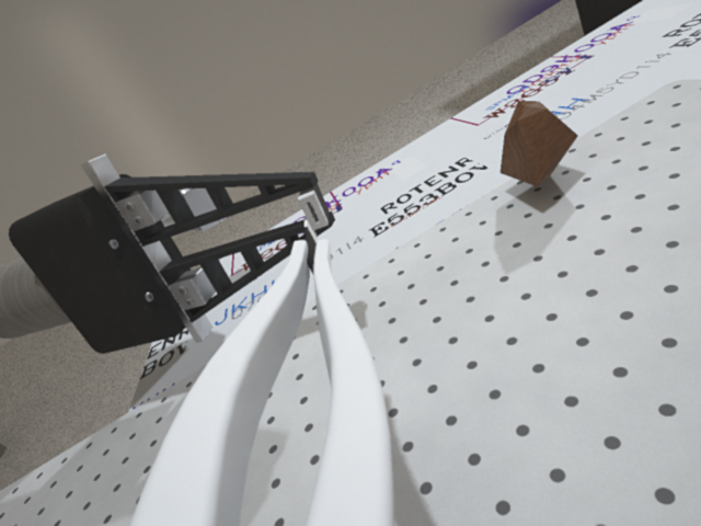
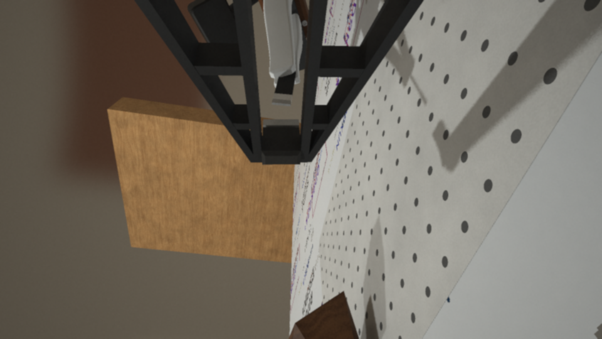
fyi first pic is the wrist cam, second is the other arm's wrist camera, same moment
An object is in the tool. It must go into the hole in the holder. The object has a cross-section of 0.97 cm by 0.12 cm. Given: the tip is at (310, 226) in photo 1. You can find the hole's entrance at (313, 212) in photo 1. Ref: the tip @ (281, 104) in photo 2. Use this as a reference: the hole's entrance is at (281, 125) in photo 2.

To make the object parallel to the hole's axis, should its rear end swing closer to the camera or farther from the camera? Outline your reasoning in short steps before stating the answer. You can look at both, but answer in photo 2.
Tip at (281, 104)
30 mm back along its center line: (286, 78)
If it were straight, that would be at (281, 75)
The difference has a component of 2.7 px farther from the camera
At about 1.58 px/mm, that's 2.7 / 1.58 = 1.7 mm
Its rear end leans asin(1.7 / 30) = 3° that way, so its tip points closer to the camera
=> closer
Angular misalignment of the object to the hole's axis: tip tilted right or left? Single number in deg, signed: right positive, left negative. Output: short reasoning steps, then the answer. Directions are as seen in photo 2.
Tip at (281, 104)
30 mm back along its center line: (286, 78)
If it were straight, that would be at (281, 75)
The difference has a component of 5.6 px right
At about 1.74 px/mm, that's 5.6 / 1.74 = 3.2 mm
Its rear end leans asin(3.2 / 30) = 6° that way, so its tip points left
=> -6
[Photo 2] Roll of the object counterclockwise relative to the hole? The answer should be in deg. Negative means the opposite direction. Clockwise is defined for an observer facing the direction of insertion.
2
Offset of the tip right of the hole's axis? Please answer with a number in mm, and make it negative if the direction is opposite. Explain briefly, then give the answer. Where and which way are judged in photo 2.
Tip at (281, 104), hole at (281, 125)
Gap along the axis ≈ 17.9 mm
Pushed straight in, it lands at (281, 125)
Its miss has a component of 0.2 px right
Scale that way ≈ 2.14 px/mm
Offset = 0.2 / 2.14 = 0.1 mm
=> 0.1
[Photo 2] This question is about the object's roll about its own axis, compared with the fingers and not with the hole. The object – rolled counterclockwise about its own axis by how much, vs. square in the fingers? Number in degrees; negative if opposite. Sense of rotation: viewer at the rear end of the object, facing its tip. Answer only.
21
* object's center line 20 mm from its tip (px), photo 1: (312, 247)
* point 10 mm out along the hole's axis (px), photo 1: (311, 219)
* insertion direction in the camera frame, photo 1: [-0.01, -0.41, 0.91]
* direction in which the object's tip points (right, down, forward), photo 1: [-0.11, -0.48, 0.87]
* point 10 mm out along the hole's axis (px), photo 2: (281, 113)
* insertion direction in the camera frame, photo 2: [0.06, 0.69, -0.72]
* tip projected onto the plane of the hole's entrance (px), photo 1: (313, 212)
